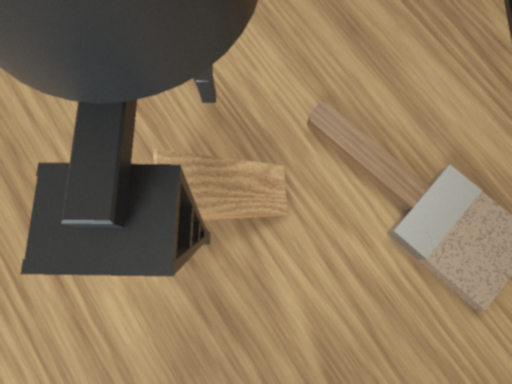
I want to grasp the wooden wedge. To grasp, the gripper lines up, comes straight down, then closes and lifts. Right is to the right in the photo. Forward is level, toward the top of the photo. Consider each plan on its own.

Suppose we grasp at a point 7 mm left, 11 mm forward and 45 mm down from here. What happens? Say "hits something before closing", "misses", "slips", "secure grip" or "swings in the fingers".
secure grip

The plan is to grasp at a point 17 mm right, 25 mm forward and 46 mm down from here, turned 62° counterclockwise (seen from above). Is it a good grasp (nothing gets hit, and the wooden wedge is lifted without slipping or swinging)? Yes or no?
No

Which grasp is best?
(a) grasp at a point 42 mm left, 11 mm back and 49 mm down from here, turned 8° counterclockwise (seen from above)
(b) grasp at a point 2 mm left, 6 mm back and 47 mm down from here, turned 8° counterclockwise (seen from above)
(b)

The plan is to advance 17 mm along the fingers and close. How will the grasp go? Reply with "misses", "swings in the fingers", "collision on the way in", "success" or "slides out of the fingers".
misses

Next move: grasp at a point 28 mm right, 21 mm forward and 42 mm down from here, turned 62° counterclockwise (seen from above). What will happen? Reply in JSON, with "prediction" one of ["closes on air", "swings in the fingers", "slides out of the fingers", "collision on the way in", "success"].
{"prediction": "closes on air"}

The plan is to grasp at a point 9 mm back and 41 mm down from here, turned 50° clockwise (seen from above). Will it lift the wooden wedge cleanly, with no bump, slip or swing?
No.

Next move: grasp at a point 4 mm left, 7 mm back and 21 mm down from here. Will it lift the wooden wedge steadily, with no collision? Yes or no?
No

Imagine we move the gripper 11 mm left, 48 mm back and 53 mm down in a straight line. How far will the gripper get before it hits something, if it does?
About 34 mm
